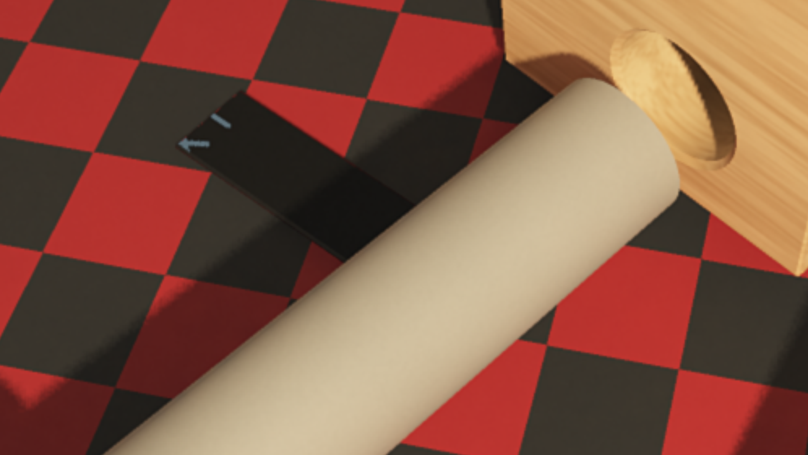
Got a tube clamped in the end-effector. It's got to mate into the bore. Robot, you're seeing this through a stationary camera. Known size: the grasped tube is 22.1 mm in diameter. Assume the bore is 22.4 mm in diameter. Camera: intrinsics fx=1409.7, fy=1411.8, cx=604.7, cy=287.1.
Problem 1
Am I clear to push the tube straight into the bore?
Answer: Yes. It's lined up and straight, so slide it straight in.
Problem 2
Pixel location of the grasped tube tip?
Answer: [621, 144]
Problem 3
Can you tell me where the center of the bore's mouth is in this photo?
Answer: [671, 101]
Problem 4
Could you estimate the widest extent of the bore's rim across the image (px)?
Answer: 154 px
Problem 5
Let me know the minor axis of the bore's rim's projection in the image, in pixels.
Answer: 78 px
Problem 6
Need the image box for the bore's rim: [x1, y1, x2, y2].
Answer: [615, 35, 730, 164]
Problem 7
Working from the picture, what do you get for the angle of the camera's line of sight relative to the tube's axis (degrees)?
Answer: 62°
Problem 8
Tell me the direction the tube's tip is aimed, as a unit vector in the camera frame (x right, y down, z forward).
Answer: [0.68, -0.61, 0.40]
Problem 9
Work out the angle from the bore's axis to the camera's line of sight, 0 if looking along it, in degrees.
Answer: 60°
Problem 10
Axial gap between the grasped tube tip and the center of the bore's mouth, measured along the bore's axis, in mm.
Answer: 10.8 mm
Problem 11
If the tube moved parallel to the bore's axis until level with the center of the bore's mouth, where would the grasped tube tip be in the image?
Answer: [671, 101]
